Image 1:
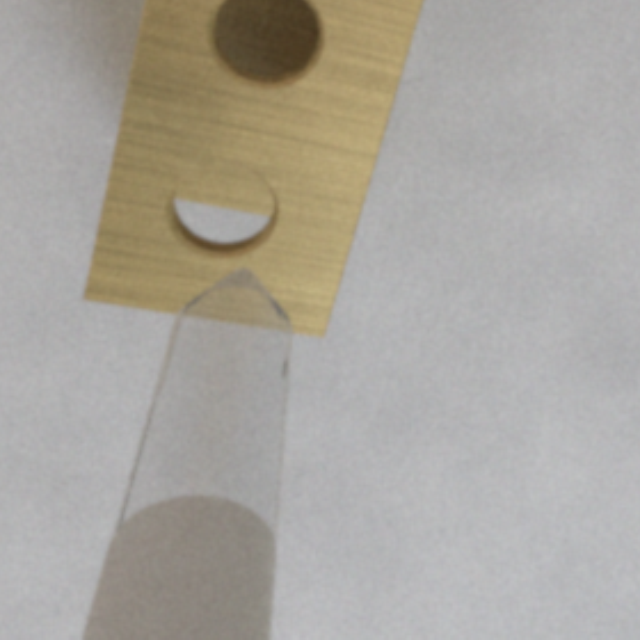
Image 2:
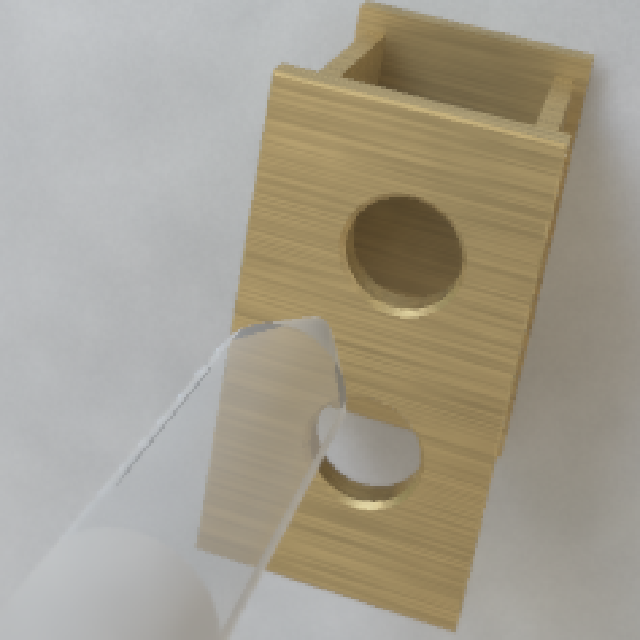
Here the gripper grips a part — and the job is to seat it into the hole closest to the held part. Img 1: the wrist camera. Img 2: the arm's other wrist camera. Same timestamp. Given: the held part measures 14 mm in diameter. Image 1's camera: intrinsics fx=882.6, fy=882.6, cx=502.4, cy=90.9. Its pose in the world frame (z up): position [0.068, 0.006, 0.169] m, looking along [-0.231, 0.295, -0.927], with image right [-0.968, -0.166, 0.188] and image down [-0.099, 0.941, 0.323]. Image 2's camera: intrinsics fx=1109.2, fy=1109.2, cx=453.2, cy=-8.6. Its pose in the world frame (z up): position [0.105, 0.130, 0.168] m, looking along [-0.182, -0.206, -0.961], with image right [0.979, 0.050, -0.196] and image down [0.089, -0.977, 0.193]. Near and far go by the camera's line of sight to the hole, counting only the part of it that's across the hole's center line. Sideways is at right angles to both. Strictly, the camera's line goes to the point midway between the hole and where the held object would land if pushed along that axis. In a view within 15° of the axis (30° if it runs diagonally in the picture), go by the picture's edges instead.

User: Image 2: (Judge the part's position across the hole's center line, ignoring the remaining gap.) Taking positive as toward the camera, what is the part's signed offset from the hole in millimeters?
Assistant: -2.3 mm
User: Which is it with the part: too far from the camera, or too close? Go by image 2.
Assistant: Too far from the camera, 2.3 mm.
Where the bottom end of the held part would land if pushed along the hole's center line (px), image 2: (366, 253)
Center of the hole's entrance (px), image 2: (402, 256)
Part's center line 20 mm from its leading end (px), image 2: (248, 433)
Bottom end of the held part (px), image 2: (316, 331)
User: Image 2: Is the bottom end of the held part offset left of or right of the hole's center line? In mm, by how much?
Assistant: Left, 3.9 mm
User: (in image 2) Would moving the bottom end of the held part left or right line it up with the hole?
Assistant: Right
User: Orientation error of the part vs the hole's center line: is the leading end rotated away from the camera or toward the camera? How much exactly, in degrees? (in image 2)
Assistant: Away, 2 degrees
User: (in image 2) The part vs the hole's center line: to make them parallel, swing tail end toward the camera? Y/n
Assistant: No
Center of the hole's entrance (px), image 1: (222, 210)
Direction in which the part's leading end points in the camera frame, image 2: [0.18, -0.16, 0.97]
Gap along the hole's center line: 20.0 mm
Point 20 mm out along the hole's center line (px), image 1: (206, 279)
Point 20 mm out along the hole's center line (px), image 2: (357, 335)
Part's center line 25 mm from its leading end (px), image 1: (219, 410)
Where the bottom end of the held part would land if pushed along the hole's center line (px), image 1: (254, 211)
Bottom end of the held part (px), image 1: (242, 279)
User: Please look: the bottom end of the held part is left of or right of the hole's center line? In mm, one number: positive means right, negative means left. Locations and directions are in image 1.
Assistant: 4.5
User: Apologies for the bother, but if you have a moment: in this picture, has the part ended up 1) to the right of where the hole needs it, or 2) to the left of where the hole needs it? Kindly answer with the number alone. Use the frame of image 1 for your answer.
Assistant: 1
